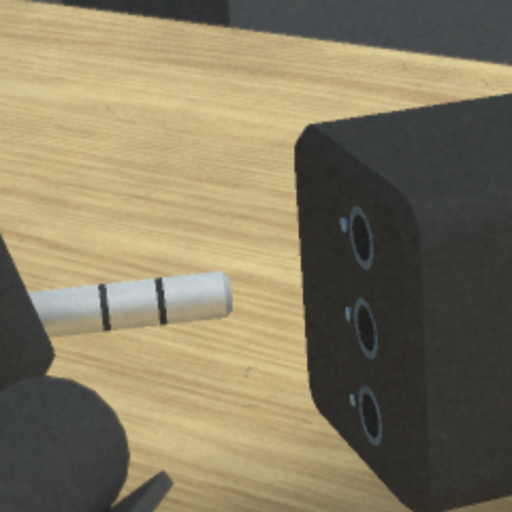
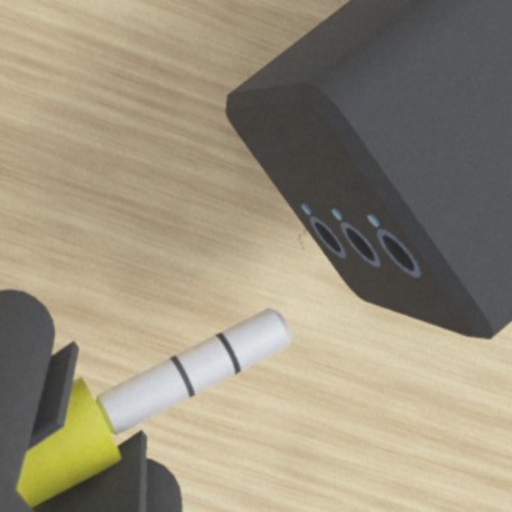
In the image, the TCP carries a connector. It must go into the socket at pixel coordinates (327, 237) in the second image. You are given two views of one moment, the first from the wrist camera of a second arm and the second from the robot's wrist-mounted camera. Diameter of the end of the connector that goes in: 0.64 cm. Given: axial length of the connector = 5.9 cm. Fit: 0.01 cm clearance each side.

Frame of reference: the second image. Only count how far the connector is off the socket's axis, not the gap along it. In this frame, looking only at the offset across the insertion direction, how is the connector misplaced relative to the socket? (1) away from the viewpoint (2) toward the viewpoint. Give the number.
2

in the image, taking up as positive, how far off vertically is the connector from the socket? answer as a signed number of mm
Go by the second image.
-6.2 mm

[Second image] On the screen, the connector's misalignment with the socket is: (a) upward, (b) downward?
(b) downward

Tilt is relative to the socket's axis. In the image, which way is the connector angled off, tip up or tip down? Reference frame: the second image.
Tip down

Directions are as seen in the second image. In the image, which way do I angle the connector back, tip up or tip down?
Tip up
